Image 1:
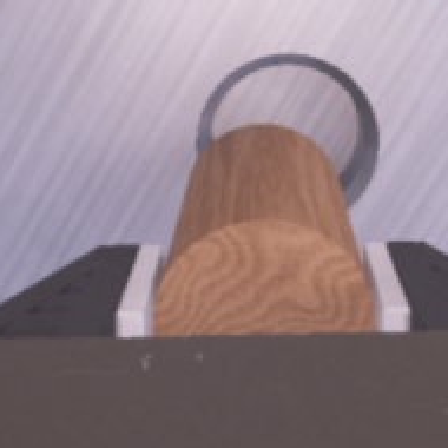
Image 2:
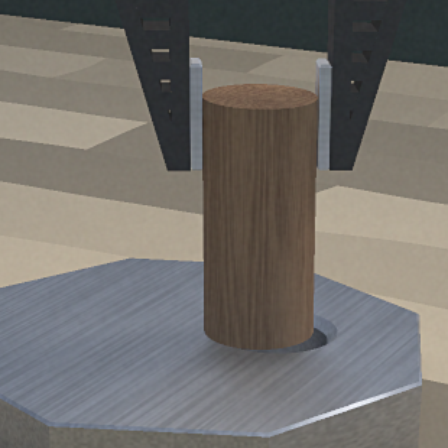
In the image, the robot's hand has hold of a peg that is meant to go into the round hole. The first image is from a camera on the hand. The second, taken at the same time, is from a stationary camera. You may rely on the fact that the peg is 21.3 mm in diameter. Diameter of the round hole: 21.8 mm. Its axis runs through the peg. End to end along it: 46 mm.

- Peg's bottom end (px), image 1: (263, 199)
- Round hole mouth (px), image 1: (288, 144)
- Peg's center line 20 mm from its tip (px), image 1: (264, 243)
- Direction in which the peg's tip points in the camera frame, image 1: [-0.08, -0.26, 0.96]
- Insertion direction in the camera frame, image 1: [-0.09, -0.26, 0.96]
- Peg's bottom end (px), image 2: (258, 330)
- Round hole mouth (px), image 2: (273, 329)
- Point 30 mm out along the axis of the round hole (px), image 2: (277, 184)
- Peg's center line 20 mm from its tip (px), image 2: (259, 231)
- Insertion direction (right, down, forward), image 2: [-0.05, 0.92, 0.39]
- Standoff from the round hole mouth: 3 mm
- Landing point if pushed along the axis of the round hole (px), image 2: (258, 342)
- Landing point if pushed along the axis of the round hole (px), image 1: (263, 194)

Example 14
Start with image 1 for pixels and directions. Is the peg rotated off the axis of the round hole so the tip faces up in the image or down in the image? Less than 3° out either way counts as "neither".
neither

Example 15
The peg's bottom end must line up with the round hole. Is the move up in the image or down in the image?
Up

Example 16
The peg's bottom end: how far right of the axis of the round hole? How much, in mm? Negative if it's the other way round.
-4

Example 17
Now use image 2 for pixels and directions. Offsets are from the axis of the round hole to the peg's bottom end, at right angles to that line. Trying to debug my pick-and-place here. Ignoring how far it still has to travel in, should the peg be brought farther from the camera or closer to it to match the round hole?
Farther

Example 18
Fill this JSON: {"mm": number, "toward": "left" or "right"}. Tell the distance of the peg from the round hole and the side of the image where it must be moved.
{"mm": 3, "toward": "right"}
